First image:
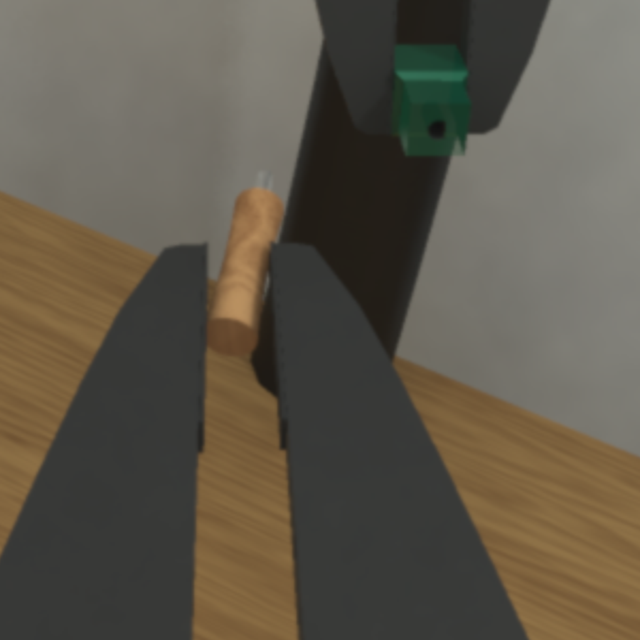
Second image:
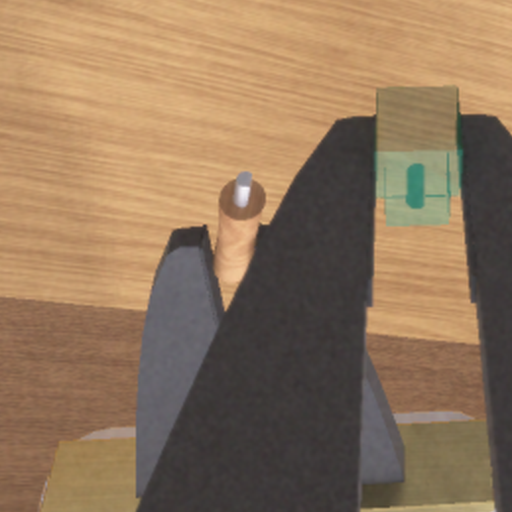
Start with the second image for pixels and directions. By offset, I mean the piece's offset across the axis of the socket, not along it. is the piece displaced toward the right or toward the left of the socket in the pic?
toward the left
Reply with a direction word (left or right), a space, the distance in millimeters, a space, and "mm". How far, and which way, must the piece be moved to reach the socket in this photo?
right 31.5 mm
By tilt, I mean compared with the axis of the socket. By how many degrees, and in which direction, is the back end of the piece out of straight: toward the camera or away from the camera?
11°, away from the camera
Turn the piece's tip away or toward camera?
away
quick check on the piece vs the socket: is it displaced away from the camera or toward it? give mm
away from the camera, 11.9 mm
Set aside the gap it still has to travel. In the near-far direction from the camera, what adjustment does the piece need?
Move it nearer the camera.
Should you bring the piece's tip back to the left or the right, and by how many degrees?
The left, 10°
